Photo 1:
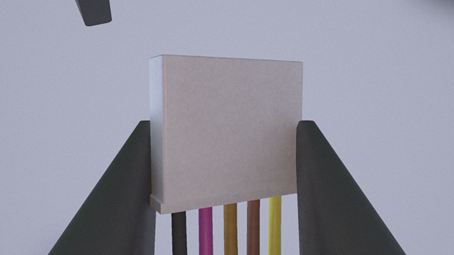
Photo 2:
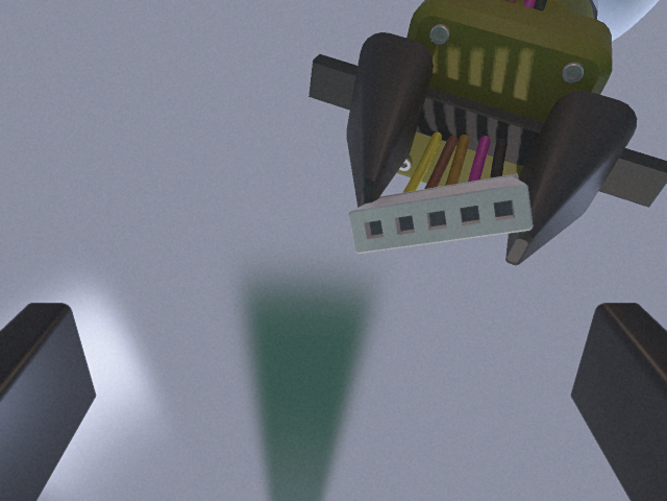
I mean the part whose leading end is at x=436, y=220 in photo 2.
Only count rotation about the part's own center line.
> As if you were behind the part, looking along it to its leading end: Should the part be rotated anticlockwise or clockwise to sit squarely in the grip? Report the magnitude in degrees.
Anticlockwise, 29°
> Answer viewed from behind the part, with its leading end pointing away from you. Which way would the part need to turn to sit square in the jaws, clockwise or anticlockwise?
Anticlockwise
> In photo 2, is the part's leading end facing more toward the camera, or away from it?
Toward
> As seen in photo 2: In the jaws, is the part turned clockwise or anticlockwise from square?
Anticlockwise
